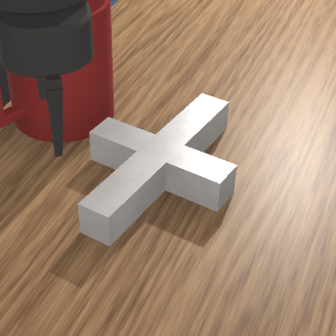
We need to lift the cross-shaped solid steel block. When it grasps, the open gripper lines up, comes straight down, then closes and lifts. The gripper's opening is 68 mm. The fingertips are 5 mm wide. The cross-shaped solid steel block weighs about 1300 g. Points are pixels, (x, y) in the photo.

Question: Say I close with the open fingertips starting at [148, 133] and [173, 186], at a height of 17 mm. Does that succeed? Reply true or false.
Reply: true
